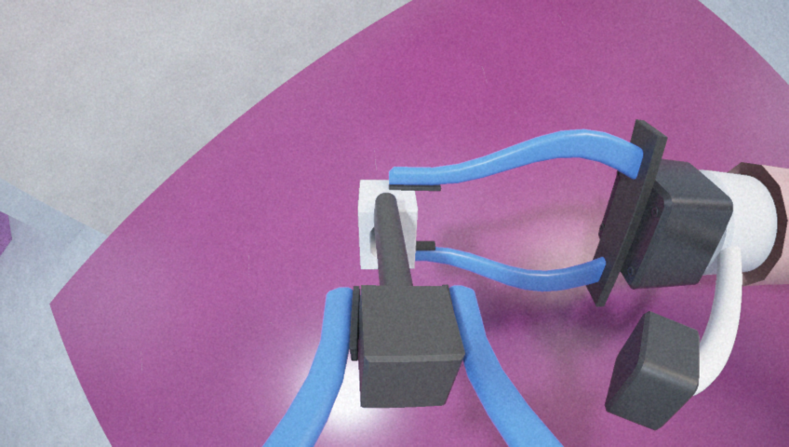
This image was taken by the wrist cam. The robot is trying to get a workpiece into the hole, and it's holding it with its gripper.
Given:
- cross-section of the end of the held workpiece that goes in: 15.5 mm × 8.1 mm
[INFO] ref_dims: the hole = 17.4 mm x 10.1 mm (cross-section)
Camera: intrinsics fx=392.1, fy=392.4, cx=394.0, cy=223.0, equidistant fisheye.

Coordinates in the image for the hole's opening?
(382, 242)

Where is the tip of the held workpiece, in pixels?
(384, 208)

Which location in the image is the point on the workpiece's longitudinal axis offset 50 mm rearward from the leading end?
(398, 304)

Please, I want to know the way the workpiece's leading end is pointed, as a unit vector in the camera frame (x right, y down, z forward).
[-0.09, -0.55, 0.83]

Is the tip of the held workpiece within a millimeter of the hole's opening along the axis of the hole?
Yes

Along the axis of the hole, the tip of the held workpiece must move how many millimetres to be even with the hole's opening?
0.3 mm

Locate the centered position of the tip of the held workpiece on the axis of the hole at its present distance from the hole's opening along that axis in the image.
(382, 243)

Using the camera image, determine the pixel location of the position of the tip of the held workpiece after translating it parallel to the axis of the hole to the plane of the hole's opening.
(384, 208)

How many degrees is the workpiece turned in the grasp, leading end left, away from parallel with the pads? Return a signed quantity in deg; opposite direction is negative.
3

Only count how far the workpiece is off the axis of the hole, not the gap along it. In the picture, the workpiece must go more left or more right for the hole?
More left

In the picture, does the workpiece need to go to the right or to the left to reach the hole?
It needs to go to the left.

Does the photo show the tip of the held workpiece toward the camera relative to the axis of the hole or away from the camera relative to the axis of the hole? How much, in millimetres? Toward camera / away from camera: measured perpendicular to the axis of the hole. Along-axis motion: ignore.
Toward, 16.1 mm

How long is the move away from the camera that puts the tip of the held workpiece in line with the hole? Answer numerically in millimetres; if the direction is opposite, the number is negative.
16.1

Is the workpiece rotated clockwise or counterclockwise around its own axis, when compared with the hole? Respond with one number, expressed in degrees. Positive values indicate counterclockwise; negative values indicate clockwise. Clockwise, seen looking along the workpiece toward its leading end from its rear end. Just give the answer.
-5

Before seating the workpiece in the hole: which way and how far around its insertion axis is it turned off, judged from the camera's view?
clockwise 5°

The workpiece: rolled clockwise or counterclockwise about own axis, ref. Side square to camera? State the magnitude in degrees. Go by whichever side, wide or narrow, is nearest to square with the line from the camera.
Clockwise, 12°

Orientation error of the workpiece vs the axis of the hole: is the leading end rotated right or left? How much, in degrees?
Left, 3°

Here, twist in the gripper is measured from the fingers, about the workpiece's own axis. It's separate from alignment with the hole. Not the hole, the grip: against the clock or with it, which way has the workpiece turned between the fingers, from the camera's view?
with
